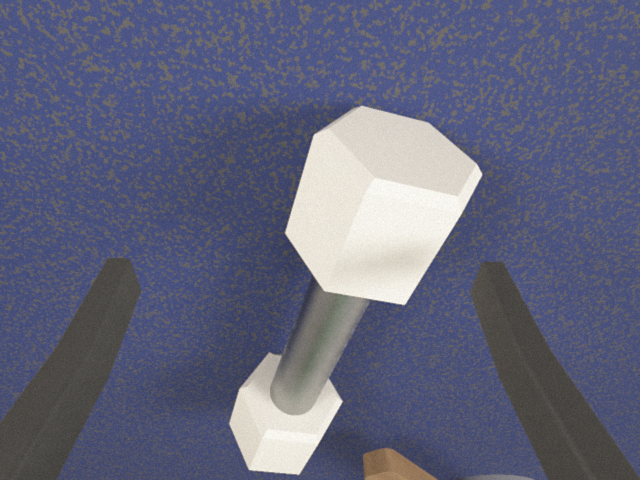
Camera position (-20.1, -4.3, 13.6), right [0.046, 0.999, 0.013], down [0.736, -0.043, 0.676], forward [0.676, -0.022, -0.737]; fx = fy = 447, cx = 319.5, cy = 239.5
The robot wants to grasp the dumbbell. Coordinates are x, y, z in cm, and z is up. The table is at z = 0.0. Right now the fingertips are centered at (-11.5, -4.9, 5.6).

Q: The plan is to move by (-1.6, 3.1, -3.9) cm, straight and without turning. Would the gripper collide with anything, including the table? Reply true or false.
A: false
